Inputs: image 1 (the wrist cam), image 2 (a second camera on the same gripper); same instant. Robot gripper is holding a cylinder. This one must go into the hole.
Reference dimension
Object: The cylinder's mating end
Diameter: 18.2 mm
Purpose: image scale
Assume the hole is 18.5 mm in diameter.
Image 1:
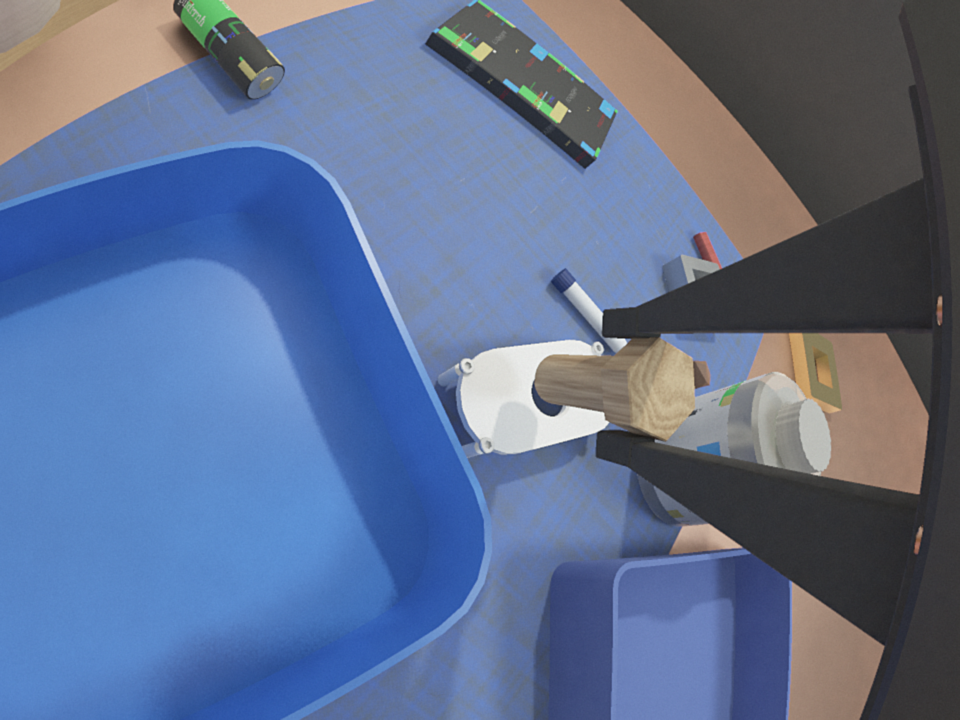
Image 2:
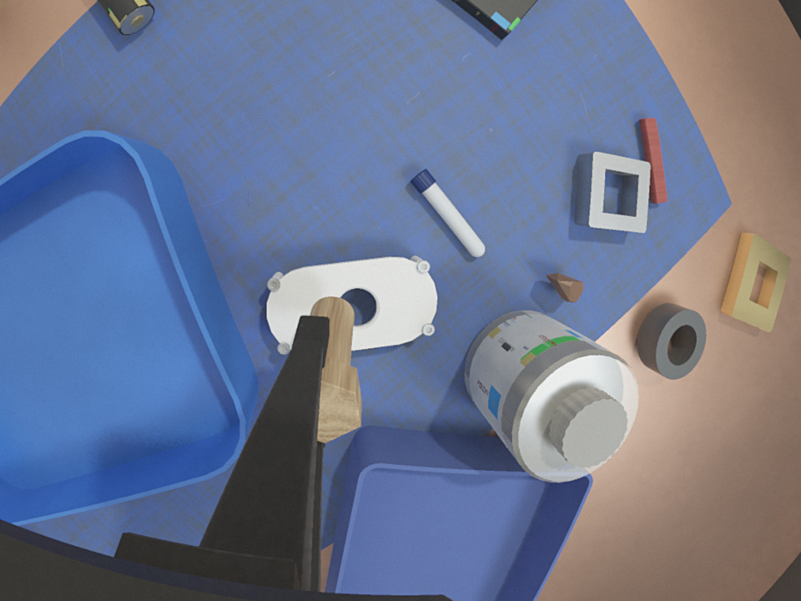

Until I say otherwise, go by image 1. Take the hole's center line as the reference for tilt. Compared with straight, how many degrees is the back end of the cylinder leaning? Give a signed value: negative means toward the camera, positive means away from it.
-11°
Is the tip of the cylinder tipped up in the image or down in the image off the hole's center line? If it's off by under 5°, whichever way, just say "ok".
up
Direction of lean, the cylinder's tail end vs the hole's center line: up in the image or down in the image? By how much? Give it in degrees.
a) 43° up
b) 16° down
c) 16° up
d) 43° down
b
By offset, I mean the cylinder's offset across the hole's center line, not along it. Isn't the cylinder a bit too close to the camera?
Yes
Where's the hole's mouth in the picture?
(551,393)
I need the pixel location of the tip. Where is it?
(555,378)
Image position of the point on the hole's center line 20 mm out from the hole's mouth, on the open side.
(582,381)
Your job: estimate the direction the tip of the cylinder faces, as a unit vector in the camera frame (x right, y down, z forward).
[-0.41, -0.03, 0.91]
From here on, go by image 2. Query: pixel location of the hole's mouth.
(357,308)
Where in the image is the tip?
(332,315)
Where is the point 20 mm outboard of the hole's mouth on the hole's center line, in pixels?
(360,319)
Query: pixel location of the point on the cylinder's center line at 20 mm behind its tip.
(327,343)
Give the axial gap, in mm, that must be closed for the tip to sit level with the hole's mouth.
18.5 mm
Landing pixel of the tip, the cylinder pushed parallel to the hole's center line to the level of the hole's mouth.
(331,305)
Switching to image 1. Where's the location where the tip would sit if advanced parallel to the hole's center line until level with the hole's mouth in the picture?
(527,391)
